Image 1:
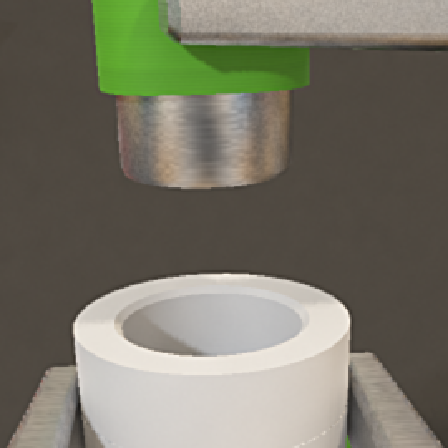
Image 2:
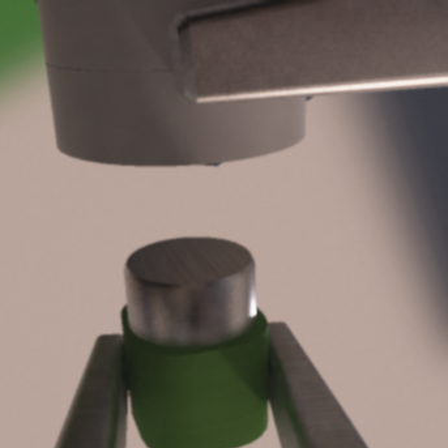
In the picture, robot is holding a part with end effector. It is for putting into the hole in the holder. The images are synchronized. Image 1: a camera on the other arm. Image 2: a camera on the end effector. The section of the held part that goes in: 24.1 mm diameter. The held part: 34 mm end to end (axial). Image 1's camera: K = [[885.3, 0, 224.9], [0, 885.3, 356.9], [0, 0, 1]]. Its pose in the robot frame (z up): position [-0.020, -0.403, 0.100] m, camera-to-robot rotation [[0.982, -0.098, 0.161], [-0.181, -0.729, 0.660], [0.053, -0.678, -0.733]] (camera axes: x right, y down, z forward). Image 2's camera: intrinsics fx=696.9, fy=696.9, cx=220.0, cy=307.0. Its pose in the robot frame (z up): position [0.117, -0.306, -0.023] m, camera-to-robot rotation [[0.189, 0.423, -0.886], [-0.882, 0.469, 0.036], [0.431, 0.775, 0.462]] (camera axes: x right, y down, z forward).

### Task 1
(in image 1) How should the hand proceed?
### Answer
It's lined up and straight, so slide it straight in.
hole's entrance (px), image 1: [211, 317]
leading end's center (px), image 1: [206, 169]
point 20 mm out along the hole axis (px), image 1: [207, 186]
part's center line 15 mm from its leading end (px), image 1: [203, 57]
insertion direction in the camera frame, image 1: [0.03, 0.92, 0.40]
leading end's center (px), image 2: [189, 258]
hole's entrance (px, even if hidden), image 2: [181, 134]
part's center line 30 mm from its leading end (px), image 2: [197, 397]
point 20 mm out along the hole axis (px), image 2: [188, 246]
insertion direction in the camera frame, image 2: [-0.04, -0.90, -0.44]
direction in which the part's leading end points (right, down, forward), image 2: [-0.04, -0.90, -0.44]
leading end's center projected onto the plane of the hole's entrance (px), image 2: [181, 134]
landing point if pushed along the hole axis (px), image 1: [211, 317]
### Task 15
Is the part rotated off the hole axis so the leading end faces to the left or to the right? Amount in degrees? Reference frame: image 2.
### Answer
0 deg
